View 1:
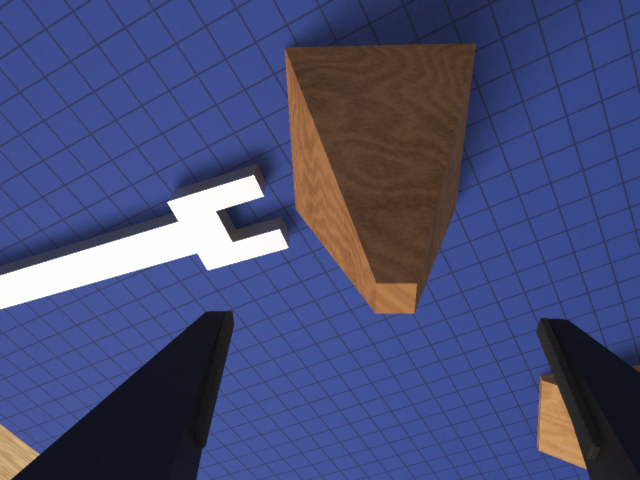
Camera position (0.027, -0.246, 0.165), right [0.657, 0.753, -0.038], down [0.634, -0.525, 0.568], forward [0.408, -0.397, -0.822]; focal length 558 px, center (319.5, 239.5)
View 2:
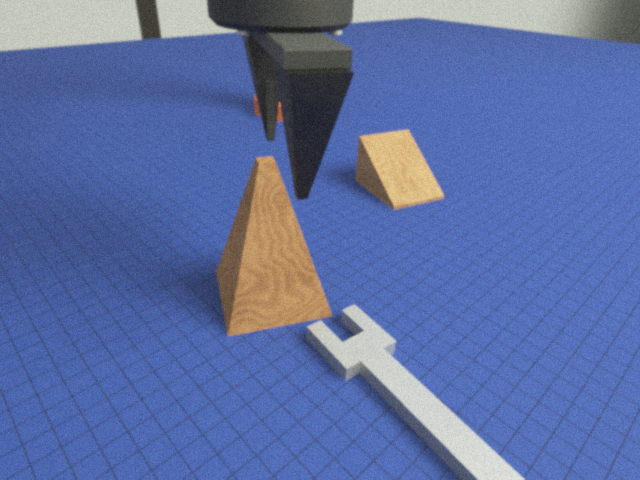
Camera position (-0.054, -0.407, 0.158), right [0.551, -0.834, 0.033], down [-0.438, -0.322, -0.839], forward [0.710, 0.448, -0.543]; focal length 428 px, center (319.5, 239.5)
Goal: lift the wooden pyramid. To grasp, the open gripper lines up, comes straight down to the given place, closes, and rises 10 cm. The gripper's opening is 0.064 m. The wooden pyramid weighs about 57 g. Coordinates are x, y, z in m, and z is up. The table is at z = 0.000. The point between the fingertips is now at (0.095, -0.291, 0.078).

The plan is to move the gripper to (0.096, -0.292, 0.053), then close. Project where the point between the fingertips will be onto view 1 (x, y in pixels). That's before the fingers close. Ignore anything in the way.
(379, 257)

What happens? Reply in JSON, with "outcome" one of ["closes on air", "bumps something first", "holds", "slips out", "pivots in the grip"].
{"outcome": "holds"}
